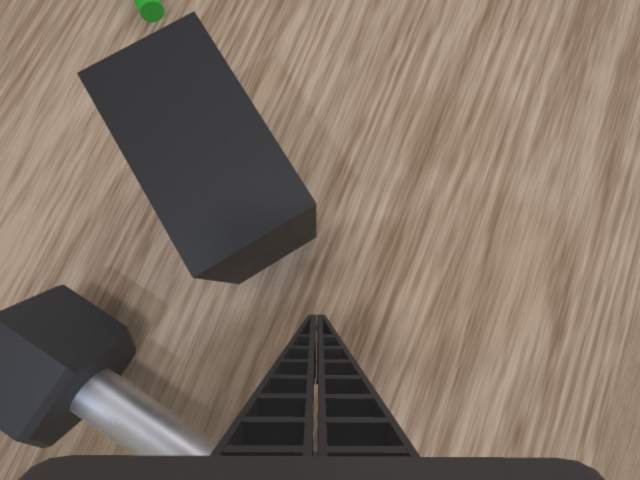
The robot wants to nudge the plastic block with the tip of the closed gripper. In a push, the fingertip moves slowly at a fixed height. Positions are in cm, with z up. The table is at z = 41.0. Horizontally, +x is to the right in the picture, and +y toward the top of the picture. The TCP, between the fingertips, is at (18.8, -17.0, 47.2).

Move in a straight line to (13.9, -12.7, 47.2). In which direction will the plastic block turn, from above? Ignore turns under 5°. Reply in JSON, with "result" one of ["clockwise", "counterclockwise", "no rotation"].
{"result": "clockwise"}
